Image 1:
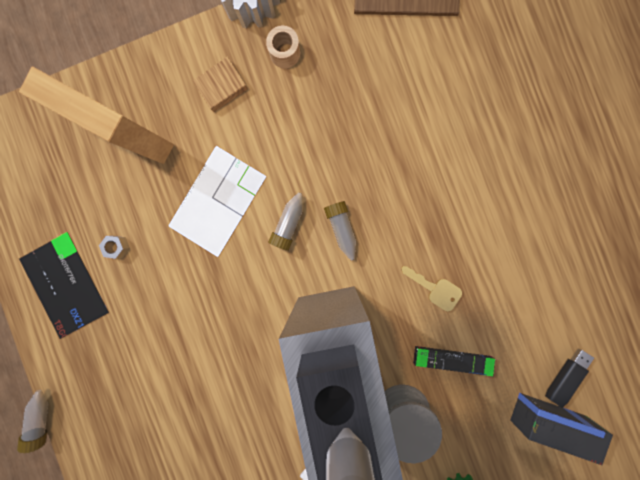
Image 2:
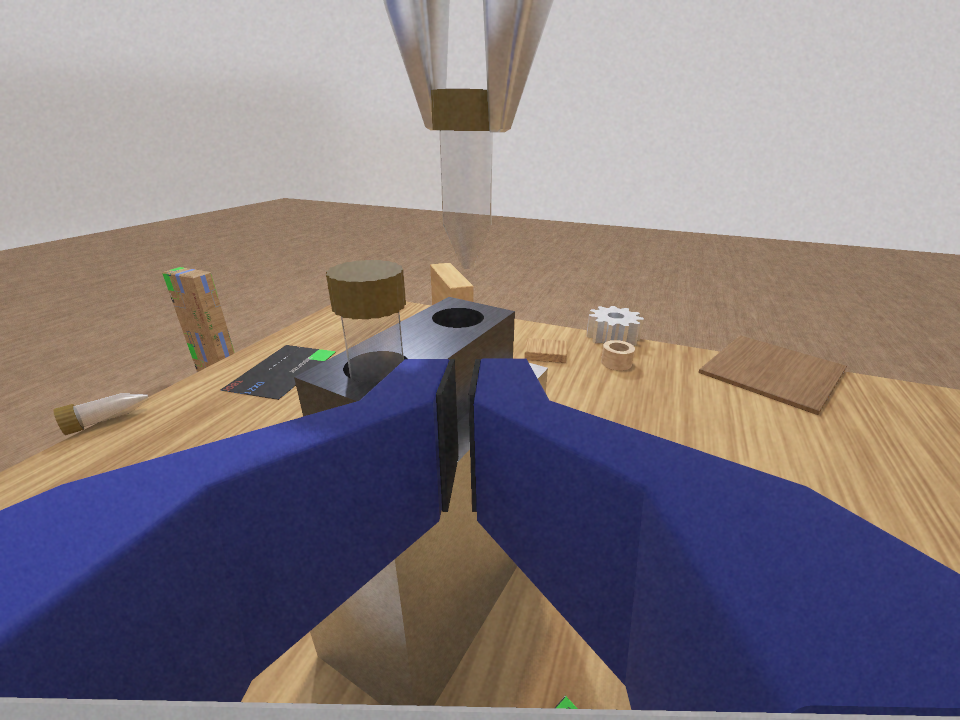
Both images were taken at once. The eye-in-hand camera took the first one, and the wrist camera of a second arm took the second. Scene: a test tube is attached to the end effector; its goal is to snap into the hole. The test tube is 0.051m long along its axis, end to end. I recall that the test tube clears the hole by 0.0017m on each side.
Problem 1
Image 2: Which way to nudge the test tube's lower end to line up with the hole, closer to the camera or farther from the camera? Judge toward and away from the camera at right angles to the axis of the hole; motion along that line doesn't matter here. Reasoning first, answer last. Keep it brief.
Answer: Image 2: leading end at (467, 267), hole at (458, 317)
Image 1: leading end at (346, 432), hole at (334, 405)
Let g be the gap along the axis, d the offset away from image 2's camera, and s the offset to the right in image 2
s ≈ 3.6 mm
In image 2 it looks 16.7 mm out along the axis: 0.92 g + 0.38 d = 16.7
In image 1 it looks 9.4 mm out along the axis: 0.51 g - 0.63 d - 0.59 s = 9.4
Solving: g = 19.3 mm, d = -2.7 mm
So: farther
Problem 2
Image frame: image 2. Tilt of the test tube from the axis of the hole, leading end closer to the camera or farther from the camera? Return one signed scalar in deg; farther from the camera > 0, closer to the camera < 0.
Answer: 0
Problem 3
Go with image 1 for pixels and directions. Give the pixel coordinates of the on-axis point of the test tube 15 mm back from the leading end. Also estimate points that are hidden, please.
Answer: (348, 461)
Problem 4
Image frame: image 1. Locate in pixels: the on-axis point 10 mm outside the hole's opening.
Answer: (334, 419)
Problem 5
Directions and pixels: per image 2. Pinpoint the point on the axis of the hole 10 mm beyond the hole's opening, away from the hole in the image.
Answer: (457, 290)
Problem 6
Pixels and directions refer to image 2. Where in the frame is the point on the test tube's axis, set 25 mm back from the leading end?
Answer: (466, 187)
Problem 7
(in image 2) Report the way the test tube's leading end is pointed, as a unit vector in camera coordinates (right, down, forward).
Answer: [-0.01, 0.87, 0.49]
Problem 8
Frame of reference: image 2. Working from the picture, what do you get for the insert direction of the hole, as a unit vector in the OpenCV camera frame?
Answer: [-0.01, 0.87, 0.49]
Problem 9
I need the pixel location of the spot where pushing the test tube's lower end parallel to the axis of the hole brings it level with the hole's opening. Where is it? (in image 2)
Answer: (468, 320)
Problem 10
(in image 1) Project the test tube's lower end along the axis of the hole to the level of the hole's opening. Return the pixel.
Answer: (344, 404)
